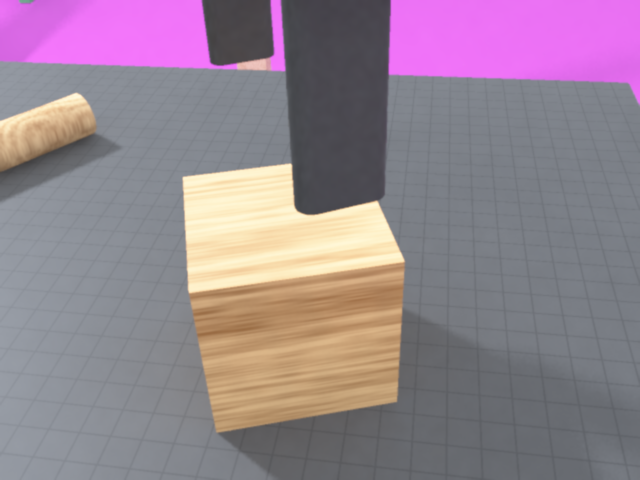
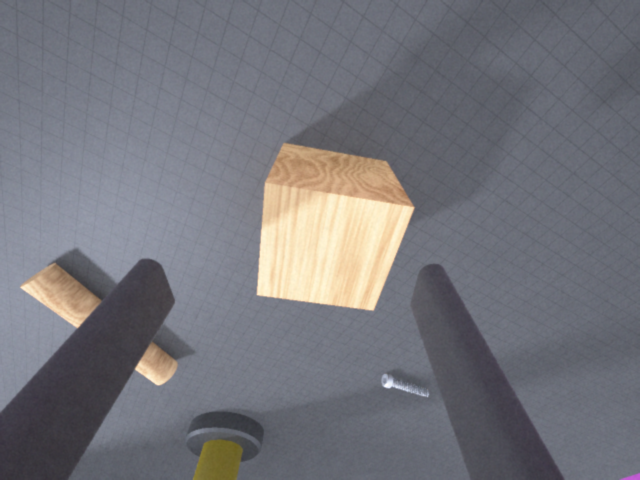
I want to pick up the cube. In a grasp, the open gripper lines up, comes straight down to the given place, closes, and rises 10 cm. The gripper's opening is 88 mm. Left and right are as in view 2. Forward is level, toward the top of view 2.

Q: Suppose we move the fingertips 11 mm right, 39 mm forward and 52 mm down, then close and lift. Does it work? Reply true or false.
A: false

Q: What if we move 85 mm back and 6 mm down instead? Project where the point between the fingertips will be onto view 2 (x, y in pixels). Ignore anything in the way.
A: (301, 395)

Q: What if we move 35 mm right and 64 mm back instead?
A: (371, 386)

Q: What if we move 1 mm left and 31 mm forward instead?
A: (281, 208)
